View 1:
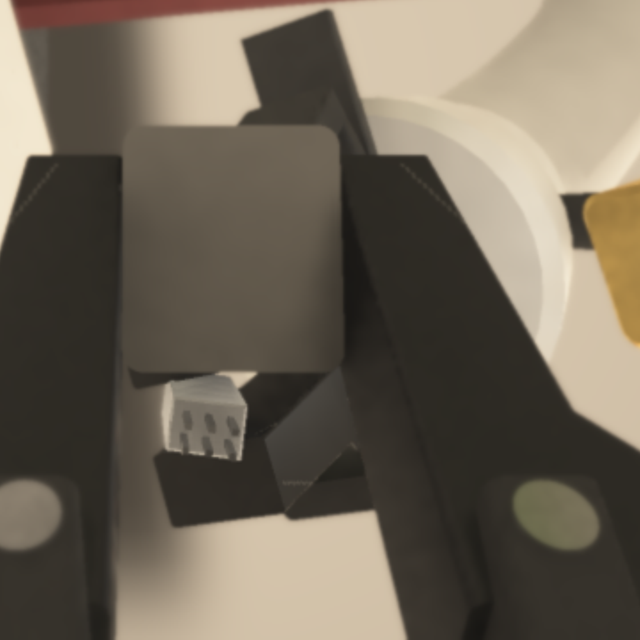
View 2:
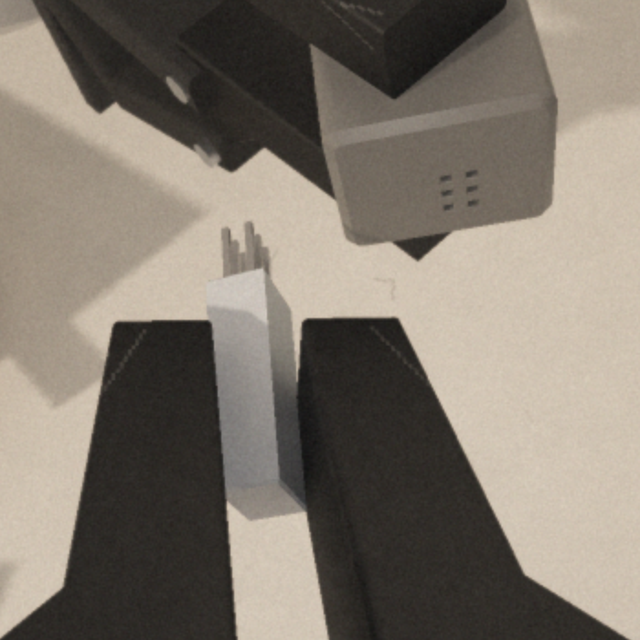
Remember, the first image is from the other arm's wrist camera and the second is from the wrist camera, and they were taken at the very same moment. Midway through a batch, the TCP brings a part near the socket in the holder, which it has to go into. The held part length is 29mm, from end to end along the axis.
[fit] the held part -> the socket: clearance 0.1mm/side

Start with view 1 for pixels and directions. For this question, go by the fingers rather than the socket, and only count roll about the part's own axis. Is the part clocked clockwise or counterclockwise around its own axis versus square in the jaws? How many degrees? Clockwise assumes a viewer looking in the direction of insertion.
Counterclockwise, 24°

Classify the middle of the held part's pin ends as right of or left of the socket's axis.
Right

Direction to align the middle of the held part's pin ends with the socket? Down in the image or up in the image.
Up

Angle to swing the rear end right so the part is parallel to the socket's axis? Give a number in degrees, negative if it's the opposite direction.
0

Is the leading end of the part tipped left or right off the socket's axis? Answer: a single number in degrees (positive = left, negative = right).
0

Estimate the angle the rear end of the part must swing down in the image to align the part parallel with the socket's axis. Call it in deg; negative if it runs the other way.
0

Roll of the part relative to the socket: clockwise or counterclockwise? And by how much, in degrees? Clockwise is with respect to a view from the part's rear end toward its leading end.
Counterclockwise, 8°

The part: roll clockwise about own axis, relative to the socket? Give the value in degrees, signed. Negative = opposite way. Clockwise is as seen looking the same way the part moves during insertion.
-8
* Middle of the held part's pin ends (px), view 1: (210, 441)
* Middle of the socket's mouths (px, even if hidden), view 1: (200, 228)
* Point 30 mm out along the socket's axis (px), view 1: (187, 227)
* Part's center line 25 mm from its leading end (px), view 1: (197, 399)
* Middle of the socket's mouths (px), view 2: (460, 192)
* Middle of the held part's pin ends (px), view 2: (245, 239)
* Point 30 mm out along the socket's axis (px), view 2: (518, 465)
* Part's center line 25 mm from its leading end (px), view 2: (260, 461)
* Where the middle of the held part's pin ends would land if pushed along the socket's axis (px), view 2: (244, 223)
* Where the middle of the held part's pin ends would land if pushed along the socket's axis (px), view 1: (212, 446)

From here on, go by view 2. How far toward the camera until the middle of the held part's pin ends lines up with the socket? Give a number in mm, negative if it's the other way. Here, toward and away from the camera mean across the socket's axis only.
0.1

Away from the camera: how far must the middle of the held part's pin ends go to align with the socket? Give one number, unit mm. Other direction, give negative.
-0.1

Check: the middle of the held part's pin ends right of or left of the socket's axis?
Left

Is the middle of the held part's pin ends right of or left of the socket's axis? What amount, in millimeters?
Left, 22.6 mm
